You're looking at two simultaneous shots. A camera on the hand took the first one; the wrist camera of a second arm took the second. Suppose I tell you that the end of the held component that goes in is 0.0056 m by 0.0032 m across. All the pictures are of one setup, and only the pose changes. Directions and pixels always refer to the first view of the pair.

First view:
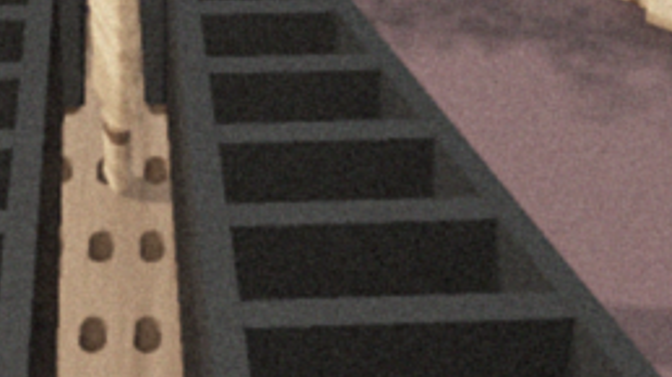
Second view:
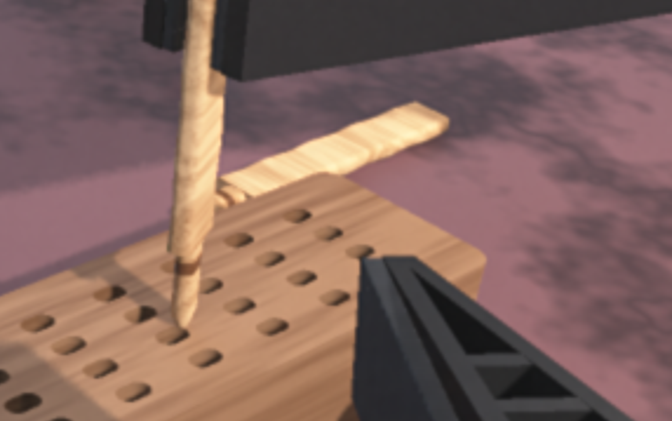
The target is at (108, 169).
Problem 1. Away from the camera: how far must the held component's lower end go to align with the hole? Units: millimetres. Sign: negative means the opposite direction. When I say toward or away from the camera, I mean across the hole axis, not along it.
+4
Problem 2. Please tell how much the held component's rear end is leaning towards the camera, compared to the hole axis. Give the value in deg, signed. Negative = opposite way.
-2
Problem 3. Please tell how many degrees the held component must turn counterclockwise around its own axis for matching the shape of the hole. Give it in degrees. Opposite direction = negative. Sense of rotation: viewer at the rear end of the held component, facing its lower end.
-24
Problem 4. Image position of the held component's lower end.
(118, 187)

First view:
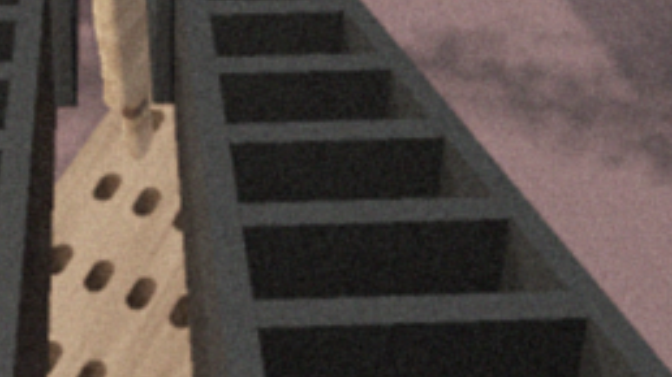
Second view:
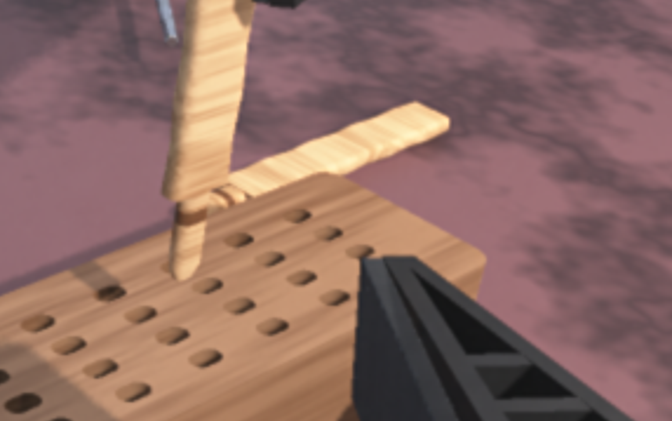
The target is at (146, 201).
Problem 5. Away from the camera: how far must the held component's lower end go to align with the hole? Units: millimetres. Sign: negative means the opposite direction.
0
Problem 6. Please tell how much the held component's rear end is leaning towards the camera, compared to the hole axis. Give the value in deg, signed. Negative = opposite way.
0
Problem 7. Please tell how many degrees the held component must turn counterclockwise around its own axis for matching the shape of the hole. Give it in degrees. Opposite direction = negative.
0
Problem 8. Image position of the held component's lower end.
(140, 152)

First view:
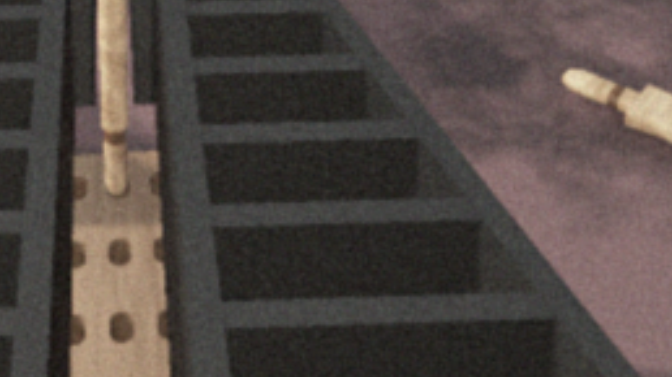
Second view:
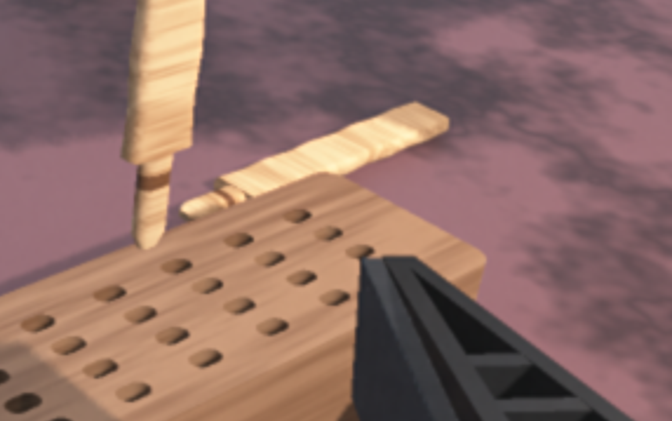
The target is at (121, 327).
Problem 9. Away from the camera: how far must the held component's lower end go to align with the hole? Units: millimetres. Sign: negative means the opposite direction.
-8
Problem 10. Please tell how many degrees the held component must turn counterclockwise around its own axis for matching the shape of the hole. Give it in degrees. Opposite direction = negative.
0
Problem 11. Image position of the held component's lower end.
(116, 187)

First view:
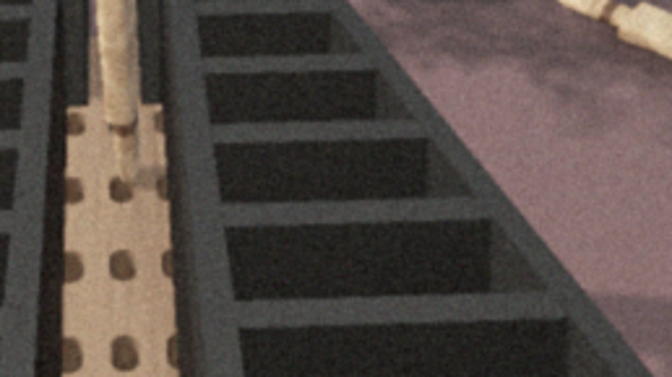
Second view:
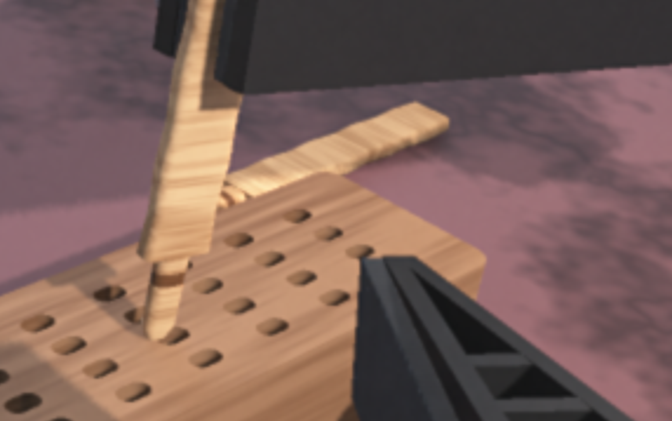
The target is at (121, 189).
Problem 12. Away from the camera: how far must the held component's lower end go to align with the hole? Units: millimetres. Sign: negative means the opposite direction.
-3
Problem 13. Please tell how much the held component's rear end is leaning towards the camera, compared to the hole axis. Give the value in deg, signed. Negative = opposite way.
+3
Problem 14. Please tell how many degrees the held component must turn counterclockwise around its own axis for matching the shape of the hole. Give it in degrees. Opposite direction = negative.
+12
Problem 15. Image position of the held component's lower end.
(129, 175)

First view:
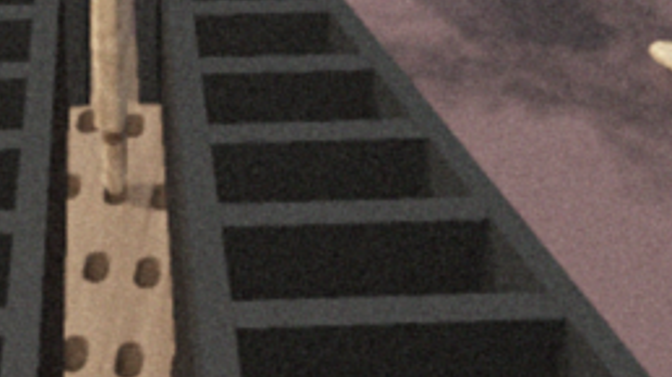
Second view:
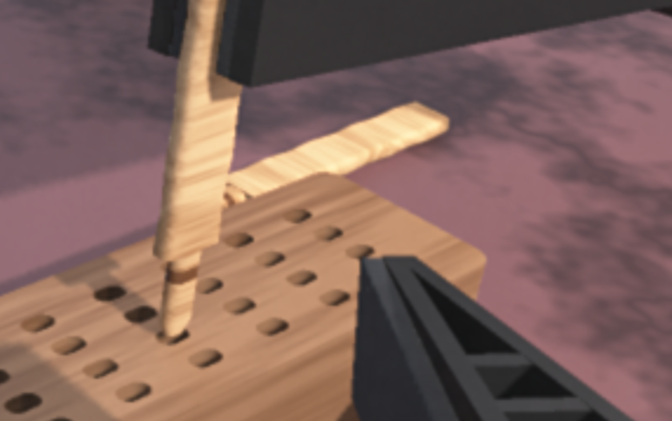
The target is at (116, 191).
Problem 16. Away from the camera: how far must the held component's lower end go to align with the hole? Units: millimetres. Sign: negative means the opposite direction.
0
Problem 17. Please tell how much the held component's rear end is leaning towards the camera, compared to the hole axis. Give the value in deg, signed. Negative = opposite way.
0
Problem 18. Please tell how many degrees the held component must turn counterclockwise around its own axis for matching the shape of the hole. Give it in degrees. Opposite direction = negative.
0
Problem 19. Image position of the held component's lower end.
(116, 186)
